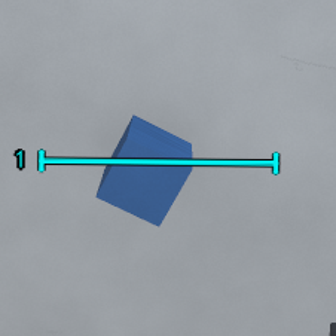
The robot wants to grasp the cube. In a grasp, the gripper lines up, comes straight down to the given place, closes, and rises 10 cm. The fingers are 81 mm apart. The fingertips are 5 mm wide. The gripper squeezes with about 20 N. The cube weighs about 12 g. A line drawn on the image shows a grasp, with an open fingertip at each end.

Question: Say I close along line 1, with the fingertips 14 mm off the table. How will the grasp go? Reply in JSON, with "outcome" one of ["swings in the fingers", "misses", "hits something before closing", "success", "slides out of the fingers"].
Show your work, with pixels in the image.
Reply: Open fingertips: [41, 160] and [275, 163]
Way in: clear.
The fingers overlap it by 10 mm from their tips.
Width at the pads: 28 mm
Once gripped, the pads press on it about 10° from head-on.
Weight: about 12 g
Center of mass: [145, 169], 4 mm horizontally from the middle of where it's gripped
The pads can hold that.
Answer: {"outcome": "success"}
